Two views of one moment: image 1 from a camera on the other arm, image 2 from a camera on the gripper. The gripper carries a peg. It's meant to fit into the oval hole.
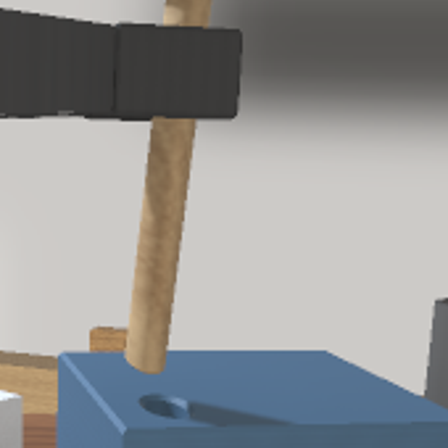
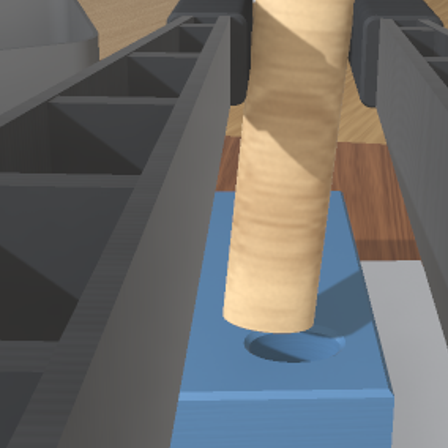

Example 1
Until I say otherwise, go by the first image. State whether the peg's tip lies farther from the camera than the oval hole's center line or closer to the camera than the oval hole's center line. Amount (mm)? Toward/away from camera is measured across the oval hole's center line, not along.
farther, 4 mm
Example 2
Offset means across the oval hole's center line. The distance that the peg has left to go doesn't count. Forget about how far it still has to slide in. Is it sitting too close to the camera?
No
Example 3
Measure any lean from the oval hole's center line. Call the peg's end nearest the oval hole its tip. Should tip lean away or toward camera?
toward
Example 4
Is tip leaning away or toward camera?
away
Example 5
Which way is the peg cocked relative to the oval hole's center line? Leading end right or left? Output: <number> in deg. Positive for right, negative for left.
-4
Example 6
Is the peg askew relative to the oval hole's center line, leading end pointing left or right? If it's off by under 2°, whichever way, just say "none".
left
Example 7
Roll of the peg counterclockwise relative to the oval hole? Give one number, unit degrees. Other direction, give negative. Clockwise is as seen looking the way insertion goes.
-2
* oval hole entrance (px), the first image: [166, 405]
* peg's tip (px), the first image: [144, 362]
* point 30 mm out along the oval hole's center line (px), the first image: [174, 240]
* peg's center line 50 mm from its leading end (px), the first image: [178, 82]
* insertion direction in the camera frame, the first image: [-0.03, 0.97, 0.23]
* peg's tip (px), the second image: [268, 320]
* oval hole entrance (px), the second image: [294, 342]
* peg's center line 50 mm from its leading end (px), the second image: [301, 36]
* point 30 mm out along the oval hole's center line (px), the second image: [298, 189]
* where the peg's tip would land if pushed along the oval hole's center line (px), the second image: [267, 356]
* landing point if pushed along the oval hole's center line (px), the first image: [142, 399]
